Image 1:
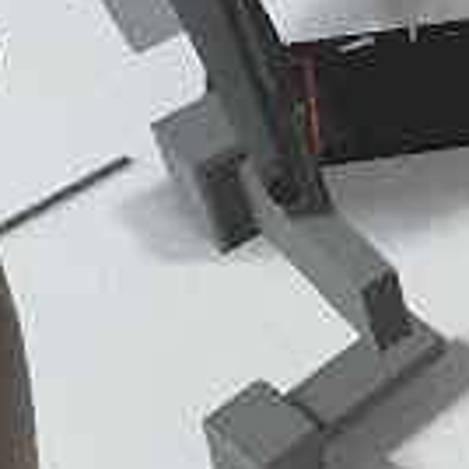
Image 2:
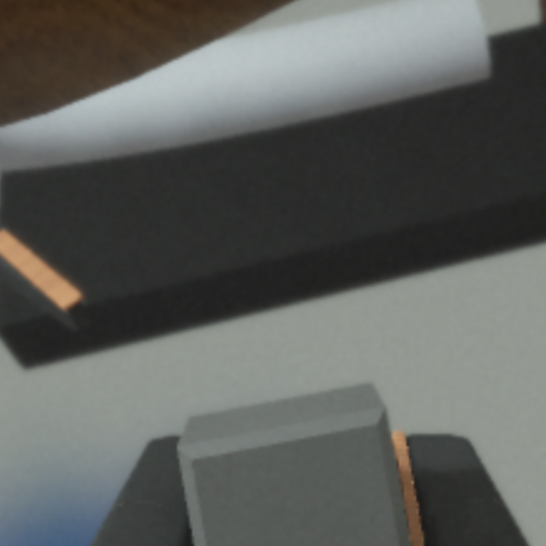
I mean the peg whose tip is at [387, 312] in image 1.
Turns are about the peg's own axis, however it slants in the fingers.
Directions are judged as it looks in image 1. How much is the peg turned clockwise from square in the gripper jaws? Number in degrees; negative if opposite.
10
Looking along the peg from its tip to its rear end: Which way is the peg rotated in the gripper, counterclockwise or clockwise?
Clockwise
